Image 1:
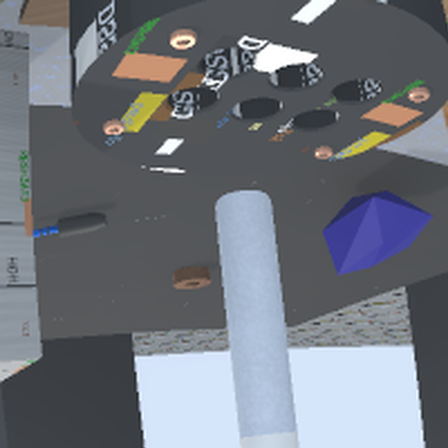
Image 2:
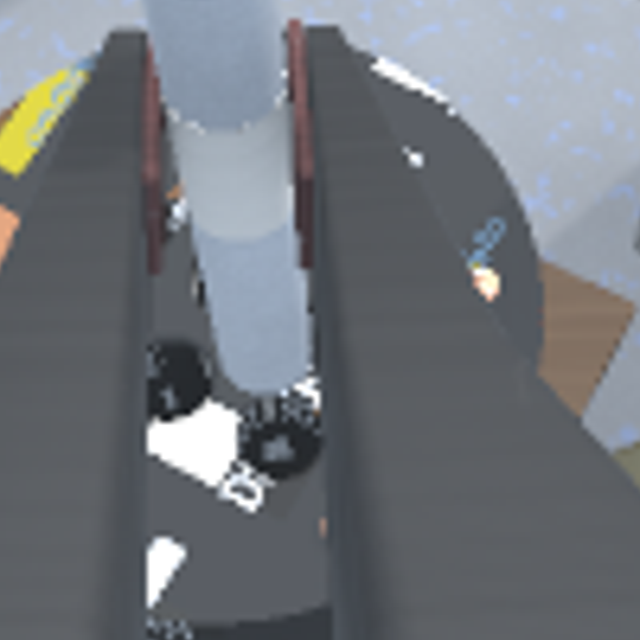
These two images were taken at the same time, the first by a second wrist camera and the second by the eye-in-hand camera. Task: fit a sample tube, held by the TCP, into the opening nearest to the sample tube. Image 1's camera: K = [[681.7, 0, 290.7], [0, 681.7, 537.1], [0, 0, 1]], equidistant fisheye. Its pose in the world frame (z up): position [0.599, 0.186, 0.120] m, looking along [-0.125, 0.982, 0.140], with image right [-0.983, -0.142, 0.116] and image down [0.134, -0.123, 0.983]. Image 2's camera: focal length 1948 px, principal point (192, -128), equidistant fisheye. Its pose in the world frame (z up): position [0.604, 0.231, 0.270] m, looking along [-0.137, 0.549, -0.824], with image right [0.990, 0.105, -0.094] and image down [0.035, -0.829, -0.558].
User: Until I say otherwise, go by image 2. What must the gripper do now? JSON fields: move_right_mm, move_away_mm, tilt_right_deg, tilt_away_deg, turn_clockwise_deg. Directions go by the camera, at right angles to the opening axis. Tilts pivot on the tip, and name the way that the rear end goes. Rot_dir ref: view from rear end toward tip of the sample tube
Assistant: {"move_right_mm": -0.3, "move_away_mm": -0.2, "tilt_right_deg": 0, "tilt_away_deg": 0, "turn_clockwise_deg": 0}
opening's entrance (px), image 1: (228, 64)
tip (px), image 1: (242, 199)
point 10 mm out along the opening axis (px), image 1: (233, 108)
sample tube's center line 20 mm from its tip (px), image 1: (254, 308)
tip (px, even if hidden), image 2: (266, 354)
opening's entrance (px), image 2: (278, 436)
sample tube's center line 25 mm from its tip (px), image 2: (252, 263)
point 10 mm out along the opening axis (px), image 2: (273, 410)
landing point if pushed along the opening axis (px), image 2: (280, 435)
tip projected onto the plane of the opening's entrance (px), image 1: (227, 65)
